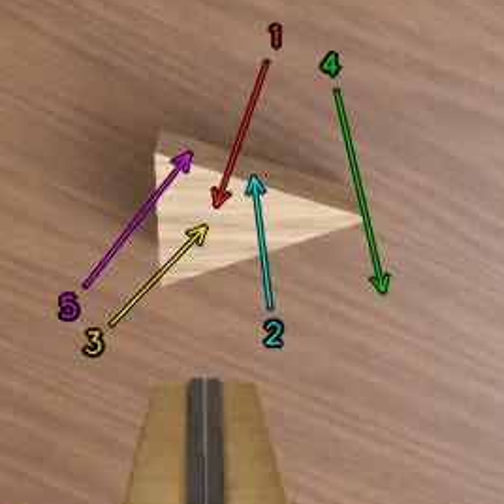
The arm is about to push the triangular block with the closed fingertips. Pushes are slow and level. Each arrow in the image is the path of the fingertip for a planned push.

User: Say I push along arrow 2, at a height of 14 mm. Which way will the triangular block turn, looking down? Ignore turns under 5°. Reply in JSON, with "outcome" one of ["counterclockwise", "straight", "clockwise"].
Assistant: {"outcome": "counterclockwise"}
